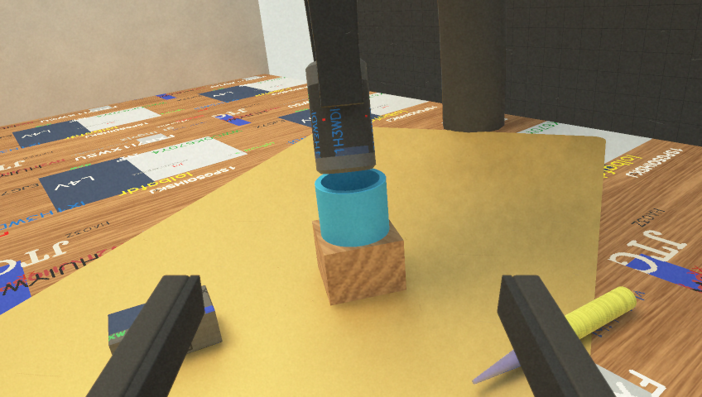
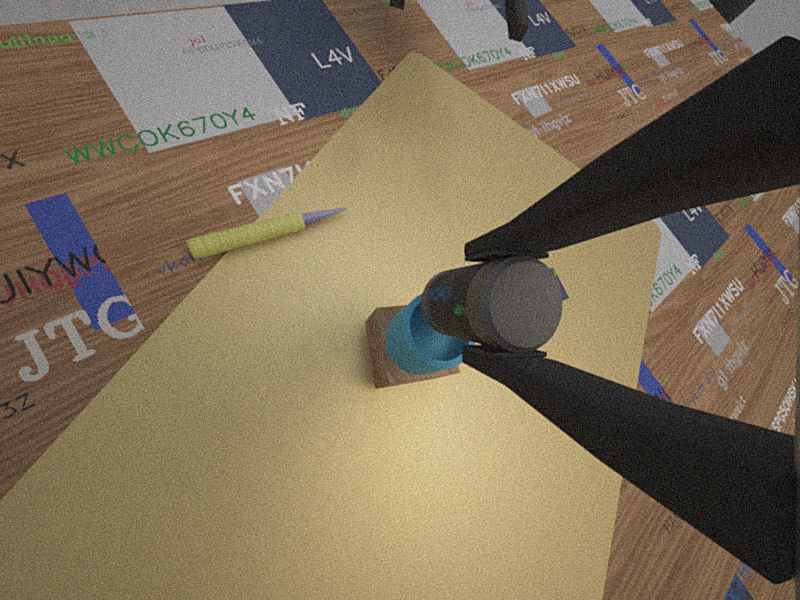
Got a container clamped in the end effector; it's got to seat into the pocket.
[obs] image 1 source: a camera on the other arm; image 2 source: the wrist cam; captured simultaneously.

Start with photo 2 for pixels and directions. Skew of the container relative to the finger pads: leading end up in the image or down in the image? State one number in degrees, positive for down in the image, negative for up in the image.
0
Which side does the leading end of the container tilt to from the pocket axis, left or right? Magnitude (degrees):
0 deg
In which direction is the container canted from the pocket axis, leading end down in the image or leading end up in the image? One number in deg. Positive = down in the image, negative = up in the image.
-18
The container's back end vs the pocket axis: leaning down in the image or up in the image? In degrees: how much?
down, 18 deg
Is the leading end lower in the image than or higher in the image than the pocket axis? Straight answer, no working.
higher
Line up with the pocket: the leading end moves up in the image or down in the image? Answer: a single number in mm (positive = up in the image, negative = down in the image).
-10
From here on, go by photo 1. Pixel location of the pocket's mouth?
[350, 179]
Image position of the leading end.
[346, 171]
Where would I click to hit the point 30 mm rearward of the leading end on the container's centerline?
[340, 112]
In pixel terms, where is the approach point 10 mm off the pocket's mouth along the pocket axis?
[348, 161]
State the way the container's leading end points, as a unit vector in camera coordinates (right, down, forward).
[0.10, 0.99, 0.09]
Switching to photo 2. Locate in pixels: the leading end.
[450, 302]
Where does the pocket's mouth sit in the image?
[441, 327]
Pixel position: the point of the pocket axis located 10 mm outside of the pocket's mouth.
[450, 322]
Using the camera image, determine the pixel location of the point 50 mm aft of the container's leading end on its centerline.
[517, 304]
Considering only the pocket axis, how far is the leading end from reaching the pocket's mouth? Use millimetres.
8 mm
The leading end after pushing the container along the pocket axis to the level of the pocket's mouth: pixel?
[442, 307]
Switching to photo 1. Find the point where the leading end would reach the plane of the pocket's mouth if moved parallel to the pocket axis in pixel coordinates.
[348, 186]
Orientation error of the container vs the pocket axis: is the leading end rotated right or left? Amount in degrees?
0 deg
